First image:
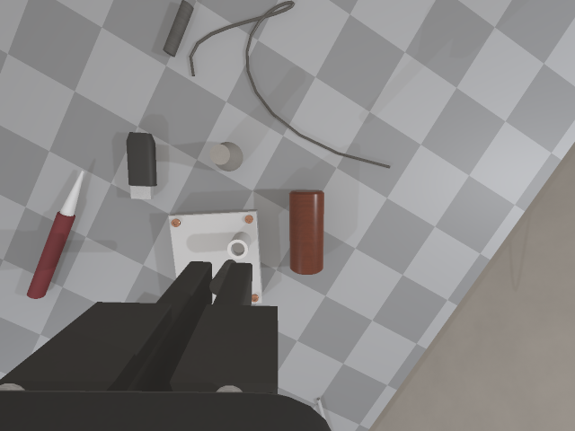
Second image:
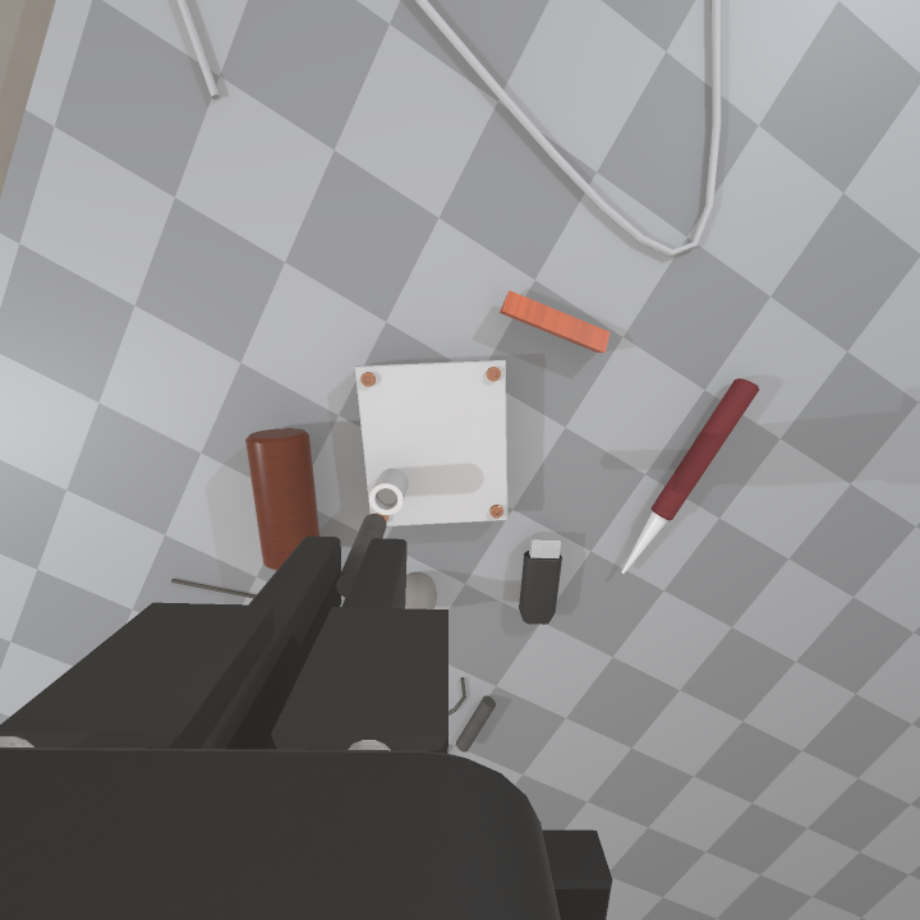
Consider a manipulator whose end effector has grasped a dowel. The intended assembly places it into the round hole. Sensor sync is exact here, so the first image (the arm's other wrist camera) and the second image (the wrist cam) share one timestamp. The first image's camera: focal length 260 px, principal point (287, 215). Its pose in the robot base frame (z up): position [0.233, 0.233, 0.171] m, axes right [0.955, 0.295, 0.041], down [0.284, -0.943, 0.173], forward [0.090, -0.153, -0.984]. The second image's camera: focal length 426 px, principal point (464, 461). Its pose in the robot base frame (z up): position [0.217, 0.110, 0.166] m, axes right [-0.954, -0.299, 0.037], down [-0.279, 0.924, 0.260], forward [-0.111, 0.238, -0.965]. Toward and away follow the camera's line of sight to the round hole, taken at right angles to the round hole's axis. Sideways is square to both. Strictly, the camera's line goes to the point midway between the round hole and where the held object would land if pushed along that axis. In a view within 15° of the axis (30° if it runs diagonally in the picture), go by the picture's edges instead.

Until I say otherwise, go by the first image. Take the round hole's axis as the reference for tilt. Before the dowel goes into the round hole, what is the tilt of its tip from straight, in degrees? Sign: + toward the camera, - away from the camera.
-6°
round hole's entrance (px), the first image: (237, 249)
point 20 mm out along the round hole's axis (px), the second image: (378, 518)
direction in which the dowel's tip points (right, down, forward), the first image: [-0.07, -0.07, 1.00]

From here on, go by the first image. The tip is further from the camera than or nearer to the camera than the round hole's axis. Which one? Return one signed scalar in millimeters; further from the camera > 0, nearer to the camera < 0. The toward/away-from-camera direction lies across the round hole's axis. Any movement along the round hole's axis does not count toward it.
1.2
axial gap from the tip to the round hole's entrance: 27.8 mm
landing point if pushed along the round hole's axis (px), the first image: (237, 251)
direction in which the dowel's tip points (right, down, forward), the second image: [-0.01, -0.36, 0.93]
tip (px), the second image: (374, 524)
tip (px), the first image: (230, 266)
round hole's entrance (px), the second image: (386, 499)
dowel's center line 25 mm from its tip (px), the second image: (358, 567)
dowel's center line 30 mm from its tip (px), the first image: (220, 283)
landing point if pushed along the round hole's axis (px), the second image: (386, 496)

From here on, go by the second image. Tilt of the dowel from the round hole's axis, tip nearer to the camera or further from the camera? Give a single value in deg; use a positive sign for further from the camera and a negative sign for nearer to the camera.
-6
